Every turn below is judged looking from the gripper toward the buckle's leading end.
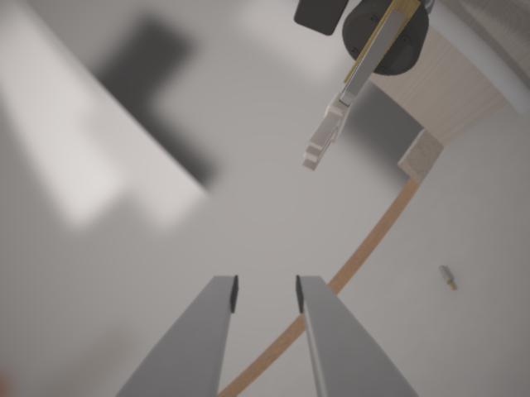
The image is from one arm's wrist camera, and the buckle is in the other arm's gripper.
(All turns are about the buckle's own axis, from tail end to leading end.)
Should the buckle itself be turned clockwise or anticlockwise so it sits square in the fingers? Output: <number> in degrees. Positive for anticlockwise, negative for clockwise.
+12
